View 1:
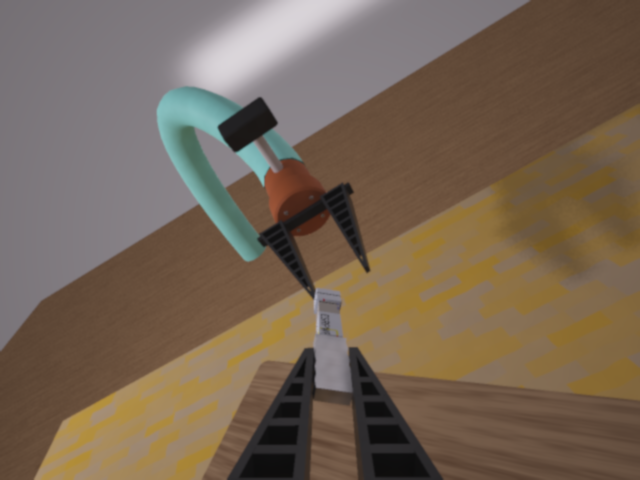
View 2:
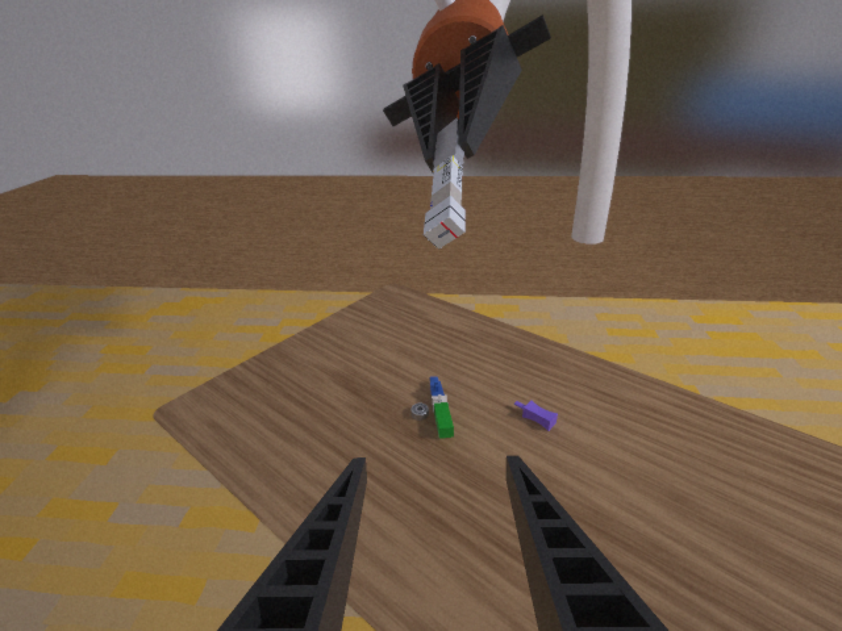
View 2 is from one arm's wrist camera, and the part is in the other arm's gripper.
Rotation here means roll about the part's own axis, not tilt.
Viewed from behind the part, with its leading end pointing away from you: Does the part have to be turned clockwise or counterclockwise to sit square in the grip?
counterclockwise

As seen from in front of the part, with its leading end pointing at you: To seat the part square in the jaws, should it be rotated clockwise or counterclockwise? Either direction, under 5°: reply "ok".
clockwise
